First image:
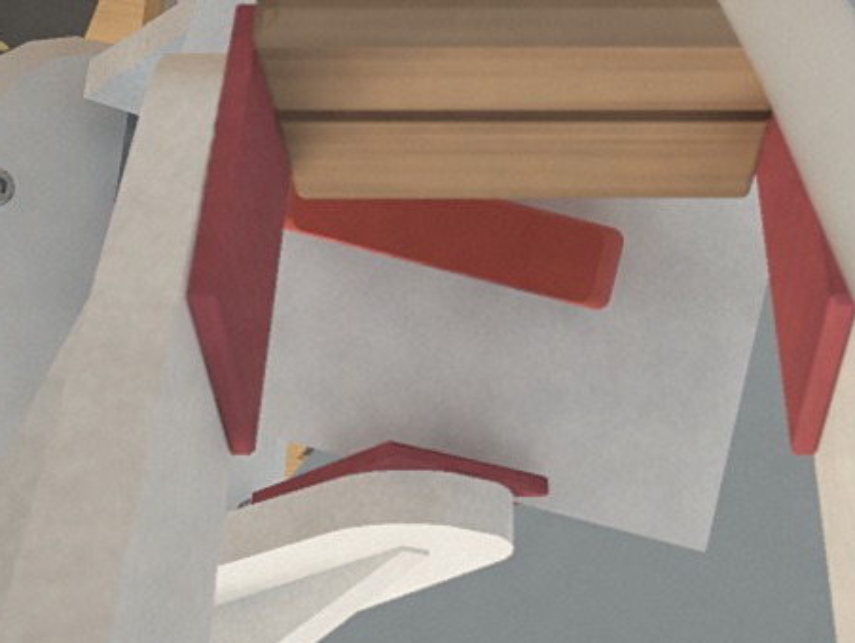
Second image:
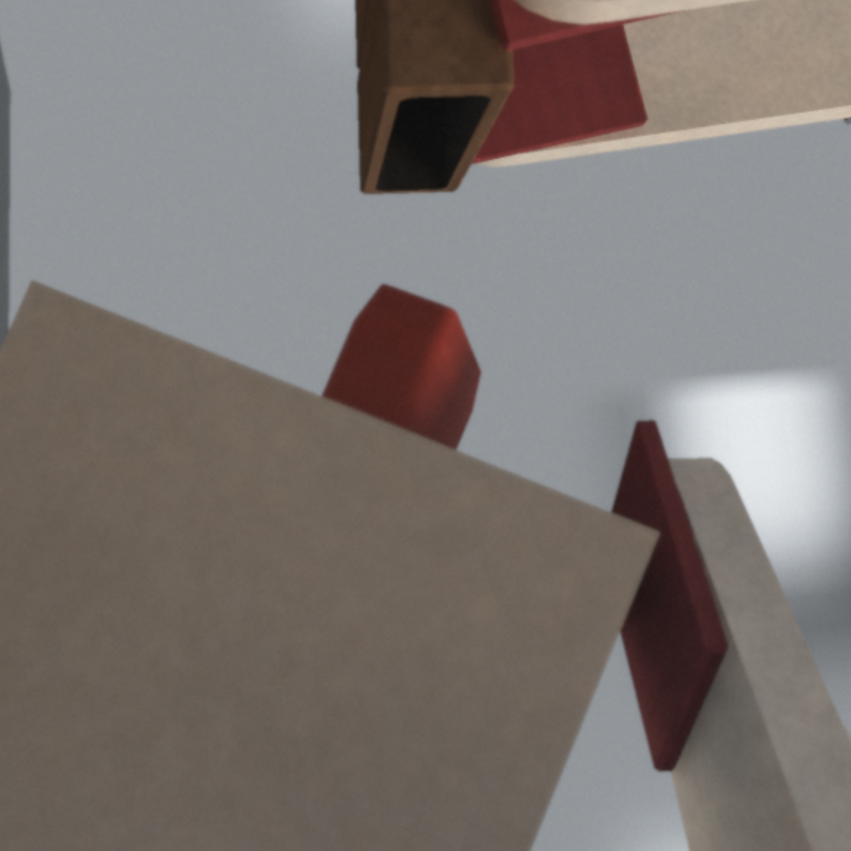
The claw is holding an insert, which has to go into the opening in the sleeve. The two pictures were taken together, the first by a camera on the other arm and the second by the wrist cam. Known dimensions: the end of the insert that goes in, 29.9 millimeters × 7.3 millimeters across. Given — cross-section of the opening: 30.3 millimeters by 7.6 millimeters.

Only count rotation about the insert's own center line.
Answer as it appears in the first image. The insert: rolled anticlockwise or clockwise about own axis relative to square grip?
clockwise
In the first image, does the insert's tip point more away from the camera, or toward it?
toward
